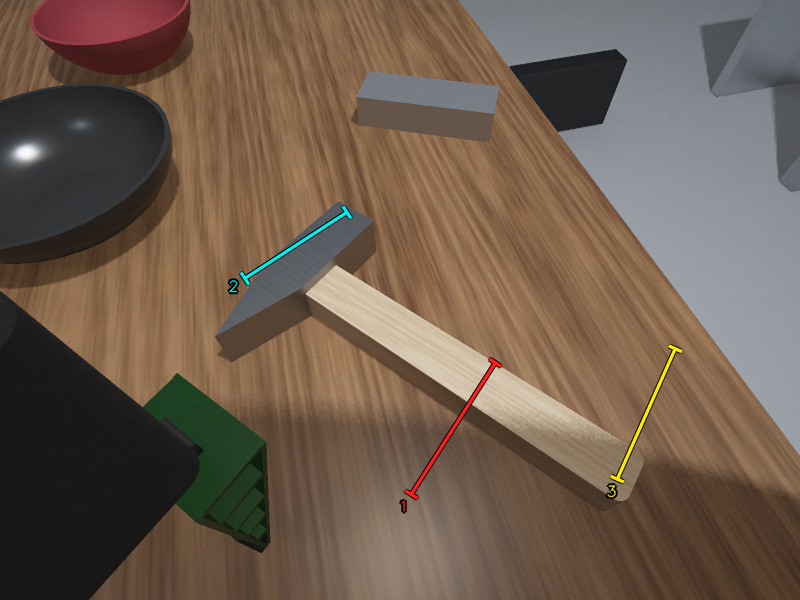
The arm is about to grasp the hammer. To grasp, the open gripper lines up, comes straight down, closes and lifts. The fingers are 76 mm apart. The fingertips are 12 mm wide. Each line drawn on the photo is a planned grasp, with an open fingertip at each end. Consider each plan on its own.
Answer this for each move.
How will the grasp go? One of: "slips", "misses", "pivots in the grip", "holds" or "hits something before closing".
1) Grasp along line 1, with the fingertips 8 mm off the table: pivots in the grip
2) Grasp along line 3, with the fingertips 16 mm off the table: hits something before closing
